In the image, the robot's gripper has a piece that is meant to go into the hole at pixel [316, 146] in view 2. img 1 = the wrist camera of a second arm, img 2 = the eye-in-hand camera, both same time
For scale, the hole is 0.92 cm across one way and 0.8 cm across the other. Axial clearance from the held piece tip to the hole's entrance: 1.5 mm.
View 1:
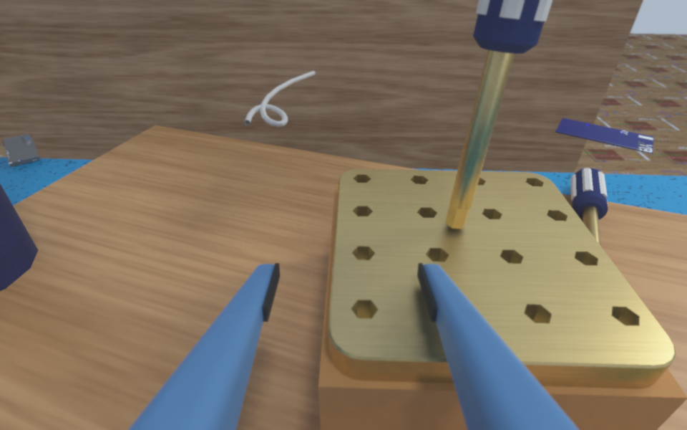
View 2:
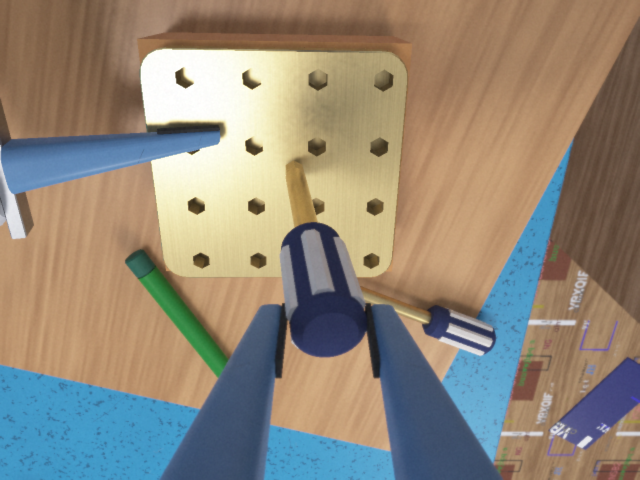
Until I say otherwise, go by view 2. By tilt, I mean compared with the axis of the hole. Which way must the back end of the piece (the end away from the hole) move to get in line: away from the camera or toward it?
Toward it
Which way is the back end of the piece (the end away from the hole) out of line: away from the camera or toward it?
Away from the camera
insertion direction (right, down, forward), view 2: [-0.03, -0.43, 0.90]
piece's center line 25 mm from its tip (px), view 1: [469, 170]
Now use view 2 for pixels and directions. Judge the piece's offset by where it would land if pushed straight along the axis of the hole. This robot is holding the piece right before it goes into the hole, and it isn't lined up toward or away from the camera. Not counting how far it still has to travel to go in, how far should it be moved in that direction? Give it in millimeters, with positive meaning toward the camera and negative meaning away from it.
+9.8 mm
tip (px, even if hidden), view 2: [293, 169]
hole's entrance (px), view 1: [427, 212]
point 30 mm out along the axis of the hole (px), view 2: [318, 166]
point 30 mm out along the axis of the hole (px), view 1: [437, 152]
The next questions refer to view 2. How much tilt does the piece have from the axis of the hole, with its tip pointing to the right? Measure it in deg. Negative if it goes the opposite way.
-5
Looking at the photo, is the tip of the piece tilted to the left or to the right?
To the left.
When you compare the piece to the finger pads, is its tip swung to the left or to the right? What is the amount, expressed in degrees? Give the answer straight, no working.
7° left
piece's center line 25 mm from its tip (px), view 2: [298, 191]
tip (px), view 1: [454, 224]
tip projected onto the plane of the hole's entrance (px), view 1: [454, 227]
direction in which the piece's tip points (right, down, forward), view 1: [-0.08, 0.86, 0.51]
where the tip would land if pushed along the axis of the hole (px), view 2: [293, 168]
